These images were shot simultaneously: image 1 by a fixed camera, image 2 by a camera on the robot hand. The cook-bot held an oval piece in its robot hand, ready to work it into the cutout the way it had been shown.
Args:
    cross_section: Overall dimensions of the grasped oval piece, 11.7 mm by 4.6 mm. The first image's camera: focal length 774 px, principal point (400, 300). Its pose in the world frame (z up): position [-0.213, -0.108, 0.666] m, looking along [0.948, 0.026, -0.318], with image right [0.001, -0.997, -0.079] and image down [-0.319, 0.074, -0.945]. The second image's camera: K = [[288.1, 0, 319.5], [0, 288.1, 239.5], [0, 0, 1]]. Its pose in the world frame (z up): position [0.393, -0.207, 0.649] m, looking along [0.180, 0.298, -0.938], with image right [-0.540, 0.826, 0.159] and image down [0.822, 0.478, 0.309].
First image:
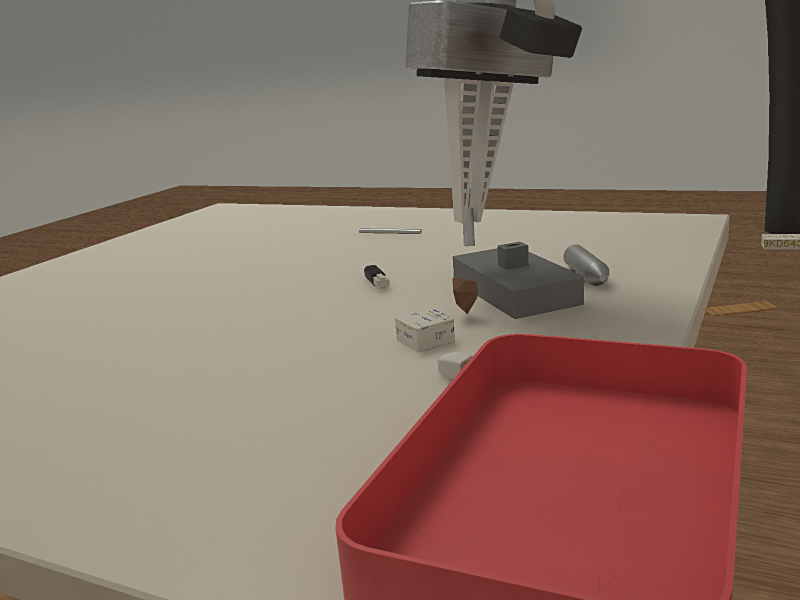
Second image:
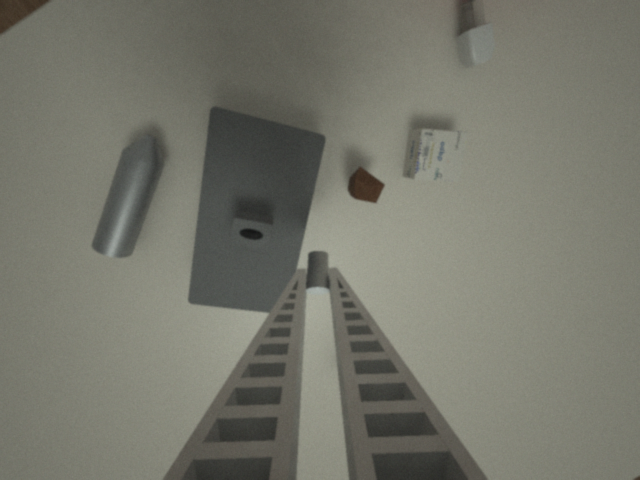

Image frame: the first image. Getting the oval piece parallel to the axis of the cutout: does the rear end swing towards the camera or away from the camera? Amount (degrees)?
towards, 15 degrees
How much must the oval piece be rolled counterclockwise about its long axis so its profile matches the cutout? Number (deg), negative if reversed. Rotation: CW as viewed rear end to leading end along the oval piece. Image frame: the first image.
-14
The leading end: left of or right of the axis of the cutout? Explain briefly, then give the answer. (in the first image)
Leading end at (469, 246), cutout at (512, 245)
Gap along the axis ≈ 4.7 mm
Pushed straight in, it lands at (469, 251)
Its miss has a component of 43.2 px left
Scale that way ≈ 1.17 px/mm
Offset = 43.2 / 1.17 = 36.9 mm
=> left
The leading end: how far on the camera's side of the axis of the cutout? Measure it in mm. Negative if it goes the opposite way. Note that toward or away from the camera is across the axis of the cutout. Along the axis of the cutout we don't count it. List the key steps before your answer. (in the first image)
The first image: leading end at (469, 246), cutout at (512, 245)
The second image: leading end at (318, 254), cutout at (251, 234)
Let g be the gap along the axis, d the offset away from the first image's camera, and s the offset to the right in the first image
s ≈ -37.0 mm
In the first image it looks 0.7 mm out along the axis: 0.97 g + 0.26 d + 0.01 s = 0.7
In the second image it looks 3.2 mm out along the axis: 0.3 g + 0.88 d - 0.38 s = 3.2
Solving: g = 4.9 mm, d = -14.0 mm
=> 14.0
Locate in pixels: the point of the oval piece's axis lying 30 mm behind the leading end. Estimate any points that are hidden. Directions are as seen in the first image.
(467, 211)
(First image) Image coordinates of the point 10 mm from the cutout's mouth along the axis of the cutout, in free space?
(512, 234)
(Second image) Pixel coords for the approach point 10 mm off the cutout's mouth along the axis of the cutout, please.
(250, 239)
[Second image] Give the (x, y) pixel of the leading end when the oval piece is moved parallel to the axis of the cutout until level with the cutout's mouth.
(316, 251)
